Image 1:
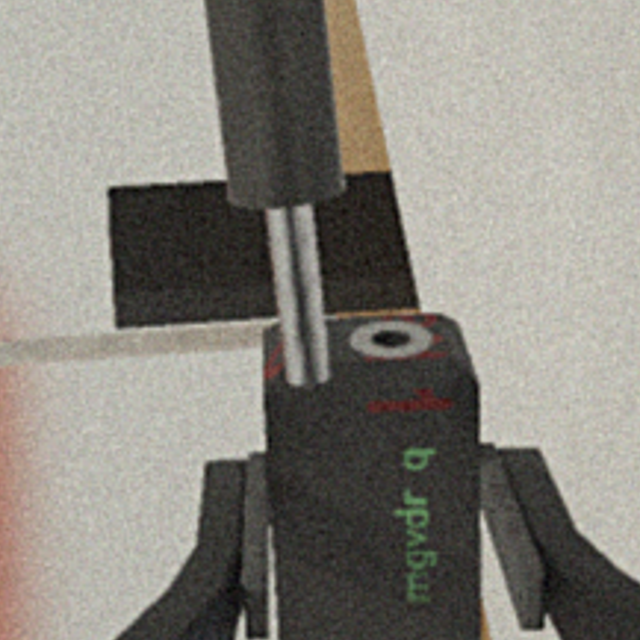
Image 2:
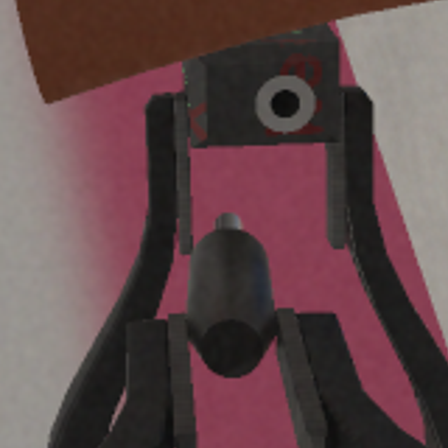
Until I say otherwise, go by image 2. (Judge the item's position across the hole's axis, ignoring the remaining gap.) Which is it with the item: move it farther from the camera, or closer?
Move it closer to the camera, 14 mm.

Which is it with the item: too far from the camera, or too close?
Too far from the camera, 14 mm.

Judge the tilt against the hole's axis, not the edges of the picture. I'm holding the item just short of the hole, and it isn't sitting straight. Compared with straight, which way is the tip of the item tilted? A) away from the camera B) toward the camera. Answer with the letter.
A

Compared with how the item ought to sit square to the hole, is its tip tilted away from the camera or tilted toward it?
Away from the camera

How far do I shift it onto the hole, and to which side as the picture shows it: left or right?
13 mm to the right

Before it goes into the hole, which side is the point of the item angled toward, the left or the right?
It's angled toward the right.
